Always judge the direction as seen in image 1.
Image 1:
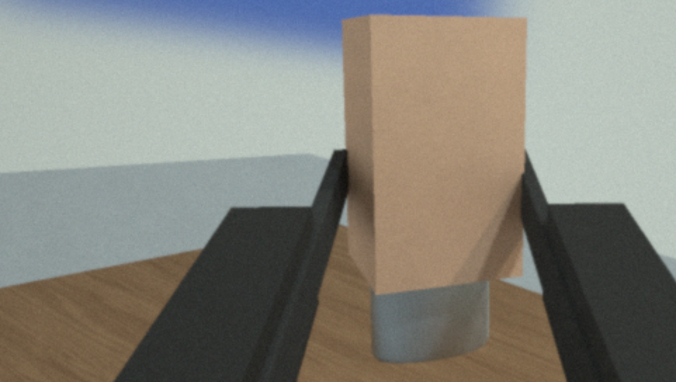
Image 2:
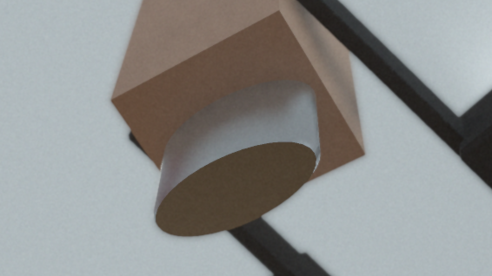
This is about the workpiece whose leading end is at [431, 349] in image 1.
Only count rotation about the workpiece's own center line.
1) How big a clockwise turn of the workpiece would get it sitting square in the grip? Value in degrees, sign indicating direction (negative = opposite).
17
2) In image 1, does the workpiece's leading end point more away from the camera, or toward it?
Away
